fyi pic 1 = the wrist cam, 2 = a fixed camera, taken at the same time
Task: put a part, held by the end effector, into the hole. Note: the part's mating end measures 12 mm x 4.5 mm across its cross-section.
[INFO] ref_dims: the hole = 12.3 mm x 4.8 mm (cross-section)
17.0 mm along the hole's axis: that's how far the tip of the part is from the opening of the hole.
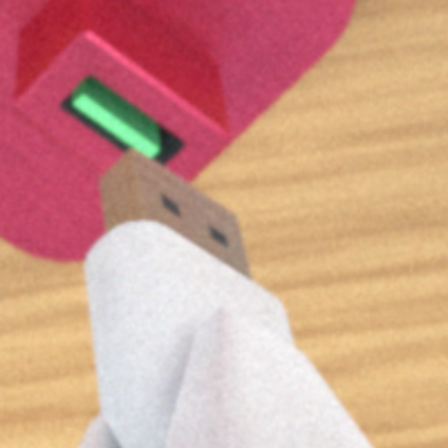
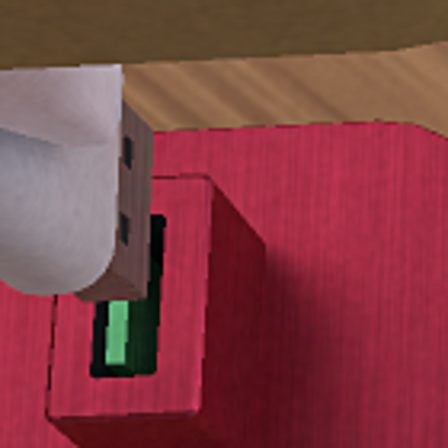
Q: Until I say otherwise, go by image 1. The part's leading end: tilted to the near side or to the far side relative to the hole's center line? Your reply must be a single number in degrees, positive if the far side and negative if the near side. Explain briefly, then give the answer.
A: Leading end at (168, 197)
10 mm back along its center line: (182, 272)
If it were straight, that would be at (174, 269)
The difference has a component of 4.2 px to the far side
At about 10.08 px/mm, that's 4.2 / 10.08 = 0.4 mm
Its rear end leans asin(0.4 / 10) = 2° that way, so its leading end points to the near side
So: -2

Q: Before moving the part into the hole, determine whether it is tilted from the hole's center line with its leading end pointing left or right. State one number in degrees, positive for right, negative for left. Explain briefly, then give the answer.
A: Leading end at (168, 197)
10 mm back along its center line: (182, 272)
If it were straight, that would be at (174, 269)
The difference has a component of 7.7 px right
At about 12.67 px/mm, that's 7.7 / 12.67 = 0.6 mm
Its rear end leans asin(0.6 / 10) = 3° that way, so its leading end points left
So: -3

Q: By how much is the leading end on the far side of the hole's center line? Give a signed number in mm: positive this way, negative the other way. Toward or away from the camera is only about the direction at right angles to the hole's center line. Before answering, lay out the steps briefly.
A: Image 1: leading end at (168, 197), hole at (123, 125)
Image 2: leading end at (118, 215), hole at (128, 295)
Let g be the gap along the axis, d the offset away from image 1's camera, and s the offset to the right in image 1
s ≈ 3.6 mm
In image 1 it looks 6.3 mm out along the axis: 0.53 g + 0.85 d - 0.02 s = 6.3
In image 2 it looks 3.2 mm across the axis (right is positive): -1.0 d + 0.02 s = 3.2
Solving: g = 17.0 mm, d = -3.1 mm
So: -3.1
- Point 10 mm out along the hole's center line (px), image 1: (126, 184)
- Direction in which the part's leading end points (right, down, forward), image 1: [-0.06, -0.58, 0.81]
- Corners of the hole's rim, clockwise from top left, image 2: (100, 217), (166, 213), (156, 375), (89, 378)
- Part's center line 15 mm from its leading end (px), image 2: (45, 150)
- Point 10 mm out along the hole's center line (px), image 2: (82, 249)
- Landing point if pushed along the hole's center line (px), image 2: (193, 297)
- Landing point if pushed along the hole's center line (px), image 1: (159, 93)

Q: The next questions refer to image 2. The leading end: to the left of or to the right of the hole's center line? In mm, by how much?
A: Right, 4.8 mm

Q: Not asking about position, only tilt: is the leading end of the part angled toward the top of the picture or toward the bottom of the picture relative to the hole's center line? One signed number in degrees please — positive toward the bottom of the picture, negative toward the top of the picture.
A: -4

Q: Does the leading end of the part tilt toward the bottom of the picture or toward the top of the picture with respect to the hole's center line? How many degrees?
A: Up, 4°
